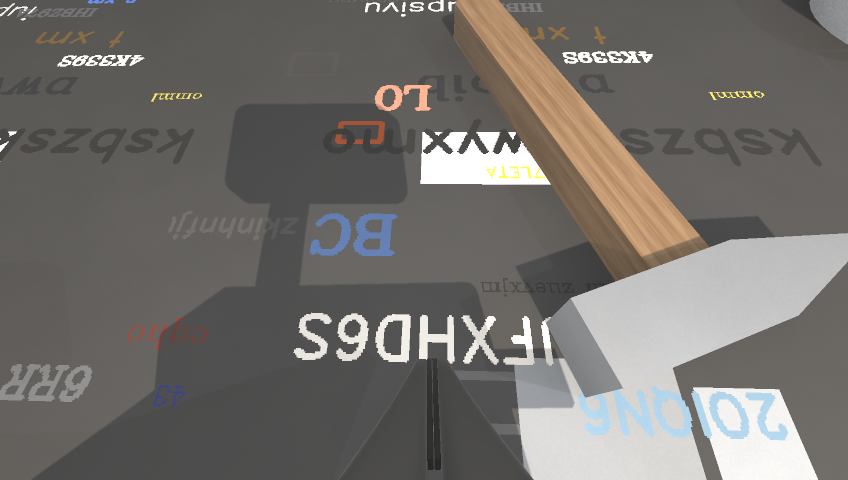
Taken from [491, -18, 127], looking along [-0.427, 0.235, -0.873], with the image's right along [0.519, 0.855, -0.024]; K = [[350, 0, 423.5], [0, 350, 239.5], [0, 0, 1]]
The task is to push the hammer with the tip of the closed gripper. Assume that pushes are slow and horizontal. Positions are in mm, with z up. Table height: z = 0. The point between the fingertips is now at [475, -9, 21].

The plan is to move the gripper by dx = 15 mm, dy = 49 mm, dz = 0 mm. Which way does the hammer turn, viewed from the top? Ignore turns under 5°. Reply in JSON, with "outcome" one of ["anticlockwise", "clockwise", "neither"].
{"outcome": "neither"}

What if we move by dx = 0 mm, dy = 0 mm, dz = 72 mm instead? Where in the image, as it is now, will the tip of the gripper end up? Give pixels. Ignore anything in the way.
[429, 244]

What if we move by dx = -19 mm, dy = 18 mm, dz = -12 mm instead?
[446, 293]

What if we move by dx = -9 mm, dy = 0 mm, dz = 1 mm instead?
[416, 337]
